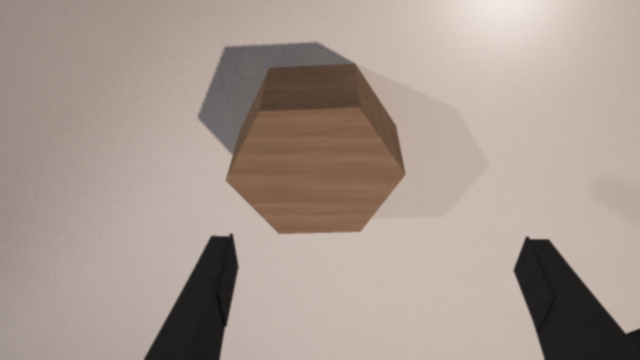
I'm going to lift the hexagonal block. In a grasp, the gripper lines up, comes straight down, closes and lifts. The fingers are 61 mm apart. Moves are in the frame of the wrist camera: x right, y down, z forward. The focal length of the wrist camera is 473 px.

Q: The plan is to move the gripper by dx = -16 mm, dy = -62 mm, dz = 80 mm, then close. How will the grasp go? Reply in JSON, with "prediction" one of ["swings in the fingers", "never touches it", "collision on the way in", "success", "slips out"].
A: {"prediction": "slips out"}

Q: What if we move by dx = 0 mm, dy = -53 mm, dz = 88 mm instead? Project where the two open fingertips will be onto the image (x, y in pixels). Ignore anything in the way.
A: (274, 87) and (426, 87)

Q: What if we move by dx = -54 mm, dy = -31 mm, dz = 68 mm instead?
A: (119, 136) and (287, 137)

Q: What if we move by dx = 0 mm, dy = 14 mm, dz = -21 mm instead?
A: (214, 346) and (570, 352)
